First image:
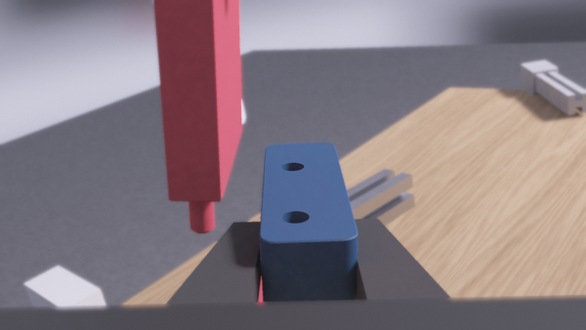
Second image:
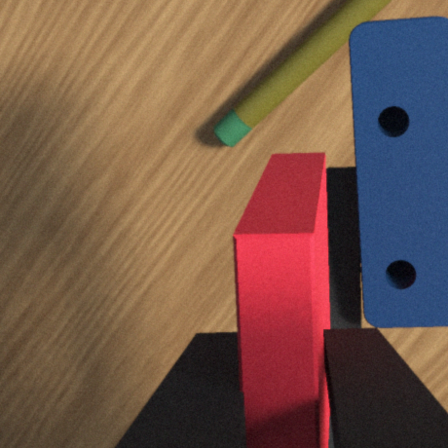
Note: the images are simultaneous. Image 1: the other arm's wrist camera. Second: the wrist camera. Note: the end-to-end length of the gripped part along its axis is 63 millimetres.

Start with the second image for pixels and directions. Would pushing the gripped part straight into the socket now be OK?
No. Tilt the gripped part's back end 2 degrees left, pivoting on its leading end. Move the gripped part 14.6 mm right and 8.9 mm toward the top of the picture. Then guide it straight in.
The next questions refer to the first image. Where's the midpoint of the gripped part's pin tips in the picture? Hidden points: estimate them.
(212, 198)
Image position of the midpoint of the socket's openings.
(294, 189)
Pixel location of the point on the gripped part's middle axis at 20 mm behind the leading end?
(208, 93)
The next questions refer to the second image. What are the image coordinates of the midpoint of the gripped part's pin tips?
(304, 252)
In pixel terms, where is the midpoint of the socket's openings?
(397, 199)
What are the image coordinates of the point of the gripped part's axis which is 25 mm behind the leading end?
(296, 296)
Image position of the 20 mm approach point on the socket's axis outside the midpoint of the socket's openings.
(398, 225)
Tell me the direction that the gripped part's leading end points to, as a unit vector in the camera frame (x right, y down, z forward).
[0.13, -0.20, 0.97]
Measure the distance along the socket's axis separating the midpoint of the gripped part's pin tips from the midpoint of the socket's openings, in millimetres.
2.2 mm
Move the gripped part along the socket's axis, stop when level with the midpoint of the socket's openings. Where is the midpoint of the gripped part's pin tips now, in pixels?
(305, 249)
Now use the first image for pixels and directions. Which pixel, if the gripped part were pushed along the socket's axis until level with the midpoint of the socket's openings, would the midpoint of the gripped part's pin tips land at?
(213, 208)
